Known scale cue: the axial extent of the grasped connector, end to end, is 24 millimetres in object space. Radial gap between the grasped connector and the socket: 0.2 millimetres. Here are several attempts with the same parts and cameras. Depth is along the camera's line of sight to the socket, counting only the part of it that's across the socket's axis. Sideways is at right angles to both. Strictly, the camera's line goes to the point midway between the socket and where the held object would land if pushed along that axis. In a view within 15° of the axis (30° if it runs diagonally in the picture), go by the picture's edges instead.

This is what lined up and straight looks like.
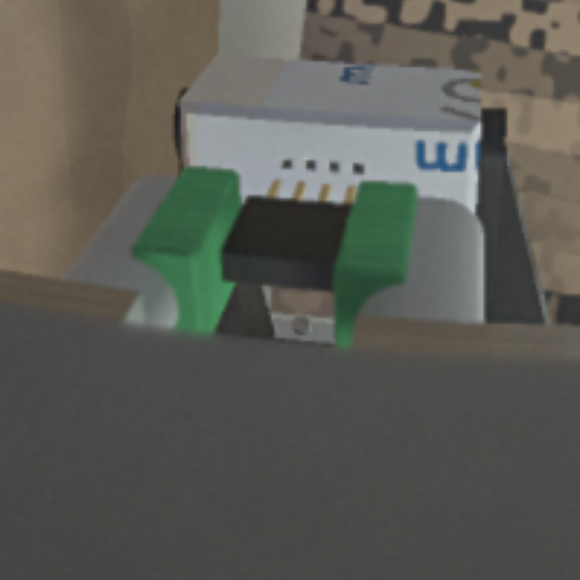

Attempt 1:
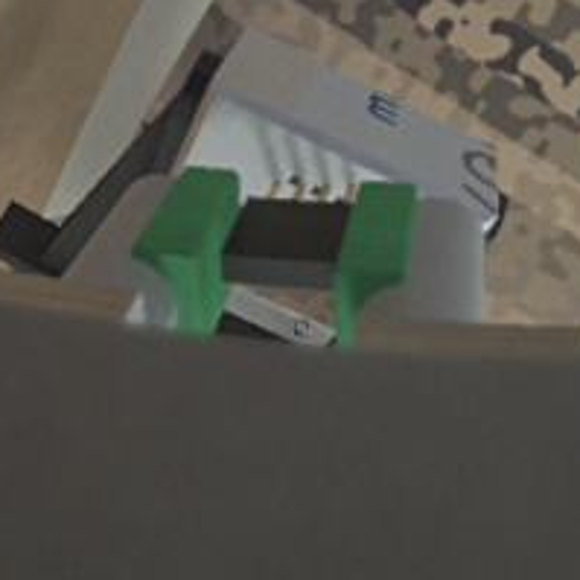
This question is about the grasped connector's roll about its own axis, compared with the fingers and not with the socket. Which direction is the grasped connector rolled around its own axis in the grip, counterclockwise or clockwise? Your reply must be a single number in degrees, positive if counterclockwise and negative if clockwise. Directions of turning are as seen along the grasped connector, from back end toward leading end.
1
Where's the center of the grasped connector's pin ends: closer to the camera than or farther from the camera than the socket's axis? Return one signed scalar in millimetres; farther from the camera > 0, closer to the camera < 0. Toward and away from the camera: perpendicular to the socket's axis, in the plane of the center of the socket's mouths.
-1.2

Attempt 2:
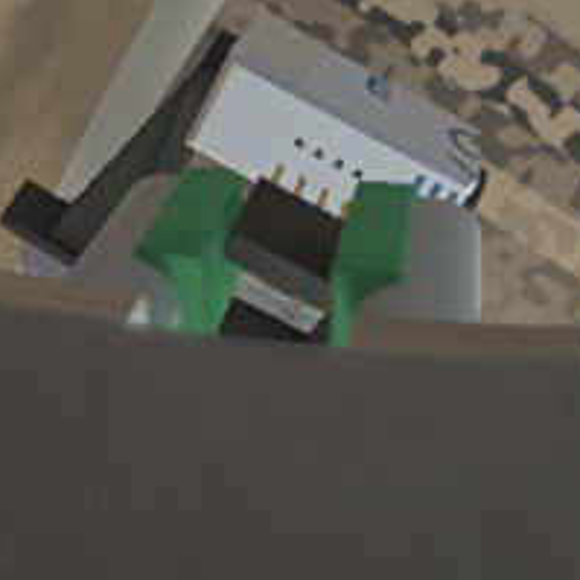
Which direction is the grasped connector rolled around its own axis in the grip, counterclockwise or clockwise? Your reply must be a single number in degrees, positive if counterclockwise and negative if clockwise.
-27
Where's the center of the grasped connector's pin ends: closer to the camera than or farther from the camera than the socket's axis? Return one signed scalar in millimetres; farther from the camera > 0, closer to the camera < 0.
-4.2

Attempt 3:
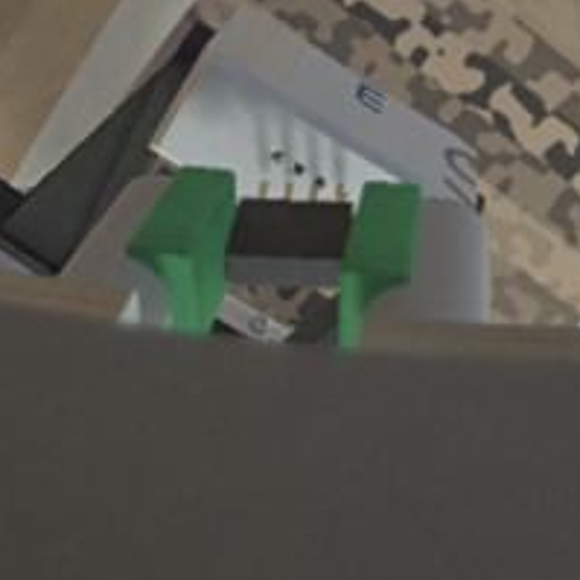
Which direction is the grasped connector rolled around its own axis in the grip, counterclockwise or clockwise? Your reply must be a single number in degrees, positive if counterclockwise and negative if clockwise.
0
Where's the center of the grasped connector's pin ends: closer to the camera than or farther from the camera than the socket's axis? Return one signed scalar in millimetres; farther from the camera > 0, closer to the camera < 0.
1.6

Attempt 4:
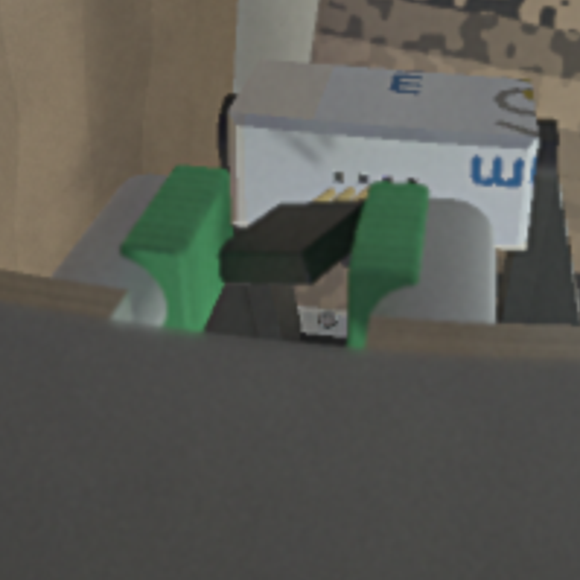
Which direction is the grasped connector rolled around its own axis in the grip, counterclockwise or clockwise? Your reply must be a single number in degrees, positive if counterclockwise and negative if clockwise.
21
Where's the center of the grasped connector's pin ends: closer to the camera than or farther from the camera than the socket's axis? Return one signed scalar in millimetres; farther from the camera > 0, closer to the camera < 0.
-1.0

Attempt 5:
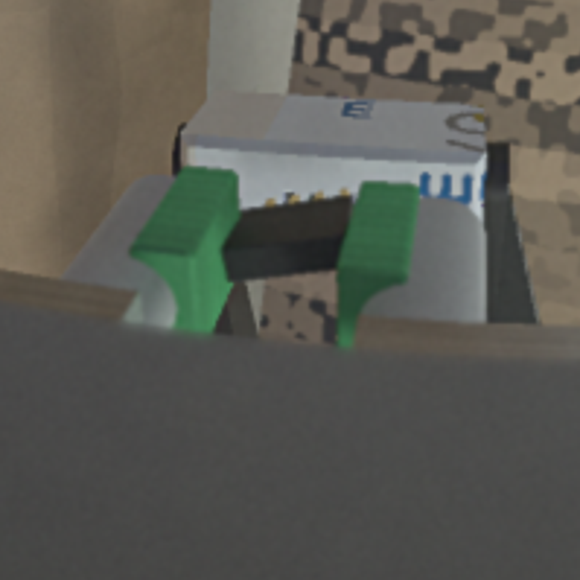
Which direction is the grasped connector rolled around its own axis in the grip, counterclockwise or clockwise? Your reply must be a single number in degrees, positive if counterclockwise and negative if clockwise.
12
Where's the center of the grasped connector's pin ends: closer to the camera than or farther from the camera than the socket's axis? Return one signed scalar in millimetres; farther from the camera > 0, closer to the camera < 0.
-1.1
